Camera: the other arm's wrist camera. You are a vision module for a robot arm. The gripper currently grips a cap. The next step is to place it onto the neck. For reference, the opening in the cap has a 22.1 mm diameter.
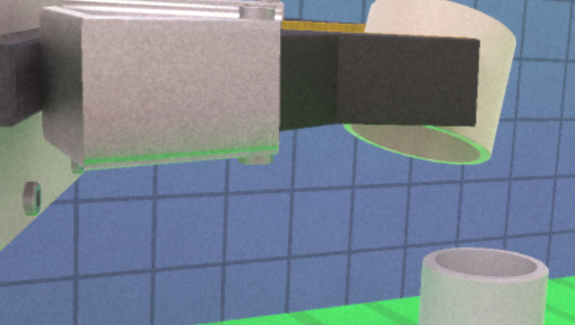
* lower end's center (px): (415, 141)
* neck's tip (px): (485, 262)
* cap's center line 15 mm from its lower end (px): (436, 57)
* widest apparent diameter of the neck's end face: 121 px
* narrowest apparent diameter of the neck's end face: 30 px
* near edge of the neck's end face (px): (487, 278)
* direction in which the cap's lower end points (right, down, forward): [-0.21, 0.96, -0.20]
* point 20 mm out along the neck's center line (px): (496, 140)

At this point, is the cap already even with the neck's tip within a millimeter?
no
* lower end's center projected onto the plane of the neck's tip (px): (408, 244)
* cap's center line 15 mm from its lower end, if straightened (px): (422, 50)

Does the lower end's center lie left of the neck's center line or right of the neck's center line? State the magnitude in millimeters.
12.9 mm left

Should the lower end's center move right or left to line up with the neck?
right

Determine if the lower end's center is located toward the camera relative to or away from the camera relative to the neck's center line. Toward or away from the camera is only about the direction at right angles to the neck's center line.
away

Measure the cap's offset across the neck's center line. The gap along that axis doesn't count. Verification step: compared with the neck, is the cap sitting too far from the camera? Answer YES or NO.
YES

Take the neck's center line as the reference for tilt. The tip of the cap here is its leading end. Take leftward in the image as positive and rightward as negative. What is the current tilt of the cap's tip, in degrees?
8°

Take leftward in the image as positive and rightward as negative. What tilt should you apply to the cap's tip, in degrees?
-8°

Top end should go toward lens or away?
toward

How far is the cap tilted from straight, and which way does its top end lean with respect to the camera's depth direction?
22 degrees, top end away from the camera
